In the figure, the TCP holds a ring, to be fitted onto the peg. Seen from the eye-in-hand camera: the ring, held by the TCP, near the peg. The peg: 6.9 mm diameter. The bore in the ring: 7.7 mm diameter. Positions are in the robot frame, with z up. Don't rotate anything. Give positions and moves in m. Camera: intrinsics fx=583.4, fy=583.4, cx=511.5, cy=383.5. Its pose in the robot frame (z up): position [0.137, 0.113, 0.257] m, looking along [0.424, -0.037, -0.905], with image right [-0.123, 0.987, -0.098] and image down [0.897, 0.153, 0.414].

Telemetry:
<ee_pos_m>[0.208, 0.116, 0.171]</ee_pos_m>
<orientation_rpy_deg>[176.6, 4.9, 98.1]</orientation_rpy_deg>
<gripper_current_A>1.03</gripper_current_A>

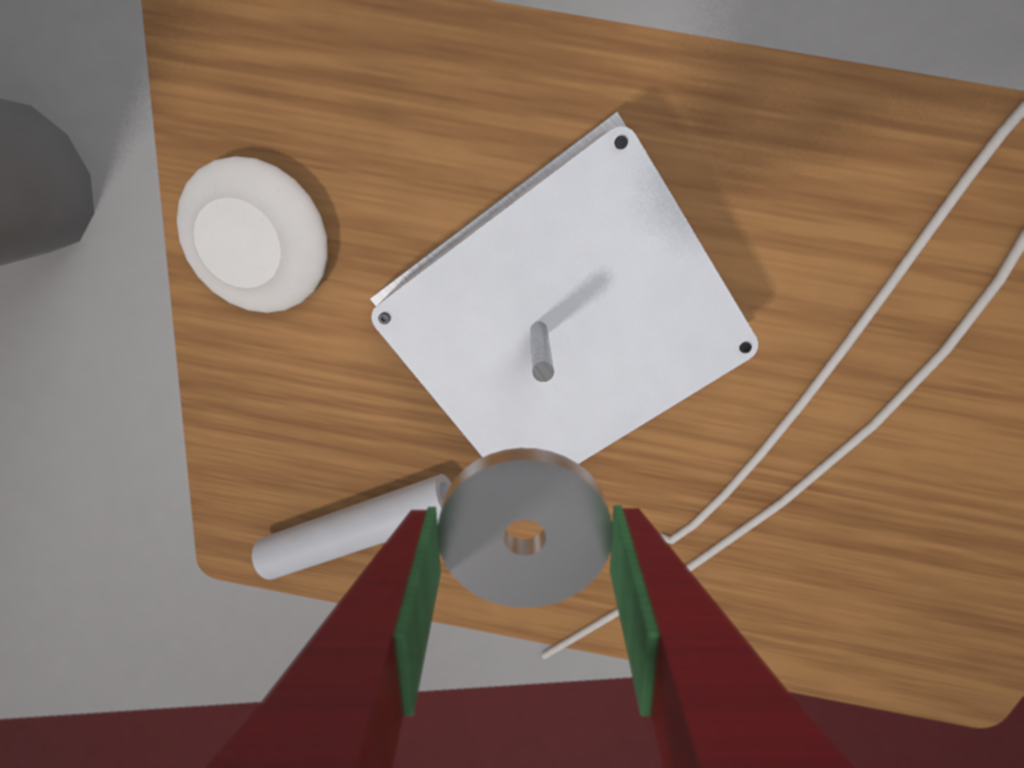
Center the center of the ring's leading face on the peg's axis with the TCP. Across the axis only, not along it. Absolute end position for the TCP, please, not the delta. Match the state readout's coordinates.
[0.205, 0.122, 0.170]
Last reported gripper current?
1.03 A
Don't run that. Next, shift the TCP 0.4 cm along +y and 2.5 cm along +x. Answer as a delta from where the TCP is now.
[0.025, 0.004, 0.000]
